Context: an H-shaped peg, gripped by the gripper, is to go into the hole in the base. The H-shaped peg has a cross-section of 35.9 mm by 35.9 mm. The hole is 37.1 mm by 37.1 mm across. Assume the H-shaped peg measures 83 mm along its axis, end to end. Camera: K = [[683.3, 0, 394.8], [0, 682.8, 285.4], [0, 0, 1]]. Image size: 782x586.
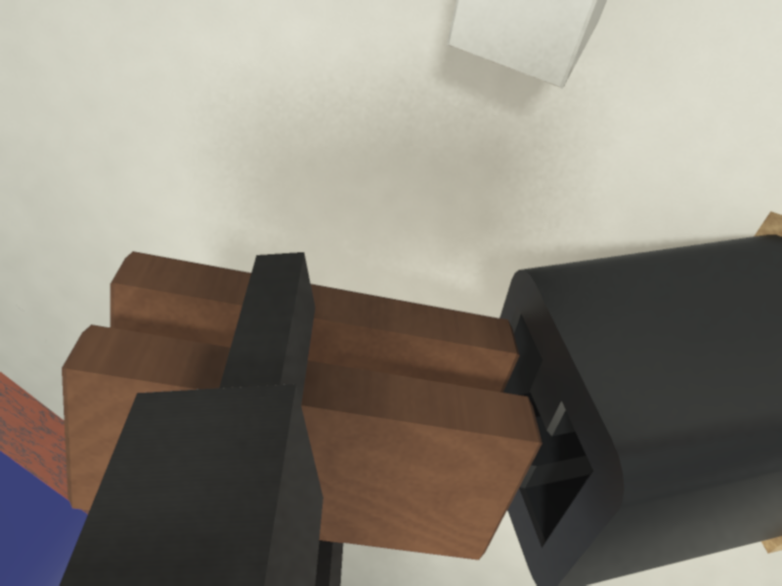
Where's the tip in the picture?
(499, 436)

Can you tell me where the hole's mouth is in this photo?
(529, 428)

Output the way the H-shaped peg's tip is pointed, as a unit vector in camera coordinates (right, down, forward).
[0.97, 0.18, 0.15]

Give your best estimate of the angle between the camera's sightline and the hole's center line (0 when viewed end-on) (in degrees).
68.9

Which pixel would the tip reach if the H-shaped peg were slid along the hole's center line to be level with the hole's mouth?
(532, 430)

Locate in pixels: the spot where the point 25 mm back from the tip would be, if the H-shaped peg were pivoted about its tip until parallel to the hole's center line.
(386, 459)

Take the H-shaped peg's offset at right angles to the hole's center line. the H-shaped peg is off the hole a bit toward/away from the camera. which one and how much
toward, 2 mm

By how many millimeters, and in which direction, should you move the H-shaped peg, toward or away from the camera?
2 mm away from the camera

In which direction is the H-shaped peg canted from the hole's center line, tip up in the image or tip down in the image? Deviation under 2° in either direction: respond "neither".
down

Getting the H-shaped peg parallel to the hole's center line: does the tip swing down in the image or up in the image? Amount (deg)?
18.6° up

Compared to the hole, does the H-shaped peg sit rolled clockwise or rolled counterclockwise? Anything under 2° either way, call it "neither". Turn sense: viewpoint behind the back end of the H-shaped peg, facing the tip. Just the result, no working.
counterclockwise
